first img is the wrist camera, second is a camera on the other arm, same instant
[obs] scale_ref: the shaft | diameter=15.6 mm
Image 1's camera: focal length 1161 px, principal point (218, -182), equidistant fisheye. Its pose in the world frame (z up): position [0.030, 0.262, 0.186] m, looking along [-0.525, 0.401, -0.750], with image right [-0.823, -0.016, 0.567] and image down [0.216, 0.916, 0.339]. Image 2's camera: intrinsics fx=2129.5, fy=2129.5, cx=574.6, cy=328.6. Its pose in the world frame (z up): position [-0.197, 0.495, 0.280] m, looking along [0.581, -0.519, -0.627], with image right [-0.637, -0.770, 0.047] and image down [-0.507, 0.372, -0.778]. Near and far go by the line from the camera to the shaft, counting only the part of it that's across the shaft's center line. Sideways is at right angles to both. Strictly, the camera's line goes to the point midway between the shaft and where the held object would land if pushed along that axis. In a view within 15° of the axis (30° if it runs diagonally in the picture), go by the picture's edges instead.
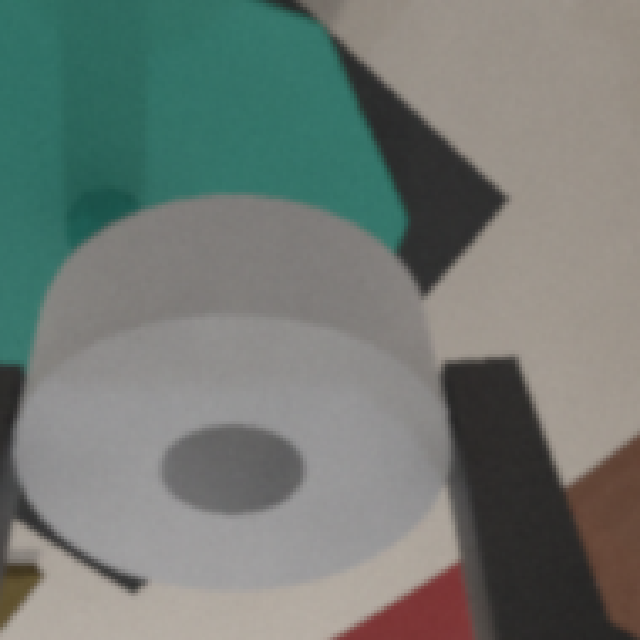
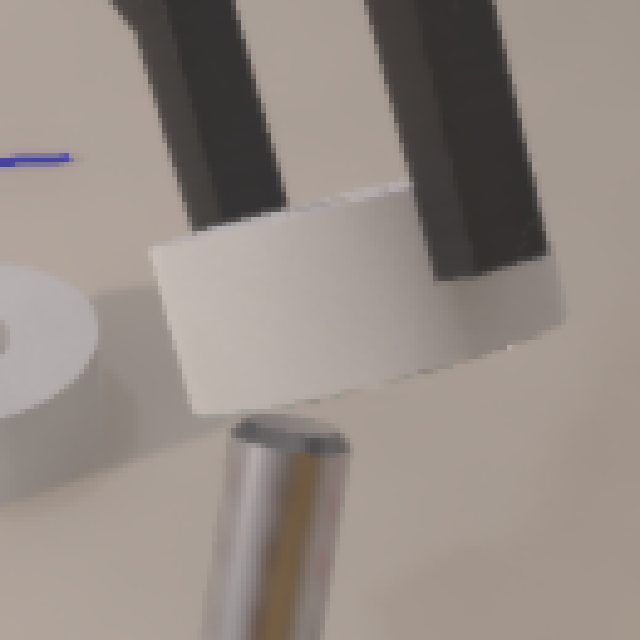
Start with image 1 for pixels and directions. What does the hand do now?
Tilt the held collar's back end 20 degrees to the right and 12 degrees toward the viewer, pivoting on its leading end. Shift the held collar 8.6 mm to the left and 5.2 mm away from the viewer. Then slide it straight on.
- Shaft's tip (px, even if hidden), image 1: (175, 377)
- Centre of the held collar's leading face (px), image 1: (233, 347)
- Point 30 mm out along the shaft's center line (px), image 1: (227, 487)
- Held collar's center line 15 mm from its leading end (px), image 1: (232, 433)
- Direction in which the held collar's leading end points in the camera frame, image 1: [0.02, -0.29, 0.96]
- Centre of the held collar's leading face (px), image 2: (383, 362)
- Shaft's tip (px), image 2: (293, 424)
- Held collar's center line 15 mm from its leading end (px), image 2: (353, 246)
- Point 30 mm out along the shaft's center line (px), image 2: (329, 189)
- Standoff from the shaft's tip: 9.6 mm
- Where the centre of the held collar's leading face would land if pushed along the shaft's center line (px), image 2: (371, 437)
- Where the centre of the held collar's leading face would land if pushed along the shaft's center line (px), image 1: (216, 319)
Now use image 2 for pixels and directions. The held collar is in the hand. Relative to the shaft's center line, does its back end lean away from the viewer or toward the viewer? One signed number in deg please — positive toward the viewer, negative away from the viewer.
-3
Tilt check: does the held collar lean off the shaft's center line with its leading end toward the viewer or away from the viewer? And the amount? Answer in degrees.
3 degrees toward
